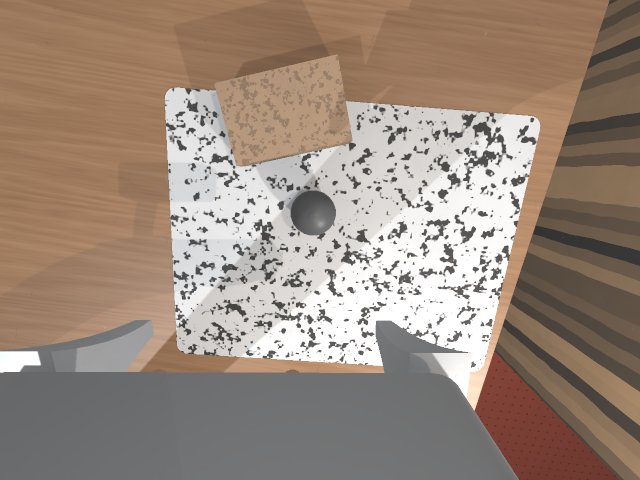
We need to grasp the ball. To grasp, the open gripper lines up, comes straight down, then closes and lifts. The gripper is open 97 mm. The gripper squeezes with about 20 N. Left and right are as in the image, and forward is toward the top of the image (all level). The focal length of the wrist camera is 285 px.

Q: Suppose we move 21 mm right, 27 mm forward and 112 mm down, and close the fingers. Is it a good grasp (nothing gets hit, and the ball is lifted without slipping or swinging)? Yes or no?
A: No

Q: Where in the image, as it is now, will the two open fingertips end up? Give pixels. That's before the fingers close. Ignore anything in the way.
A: (254, 221) and (375, 222)

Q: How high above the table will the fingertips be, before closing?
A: 33 mm
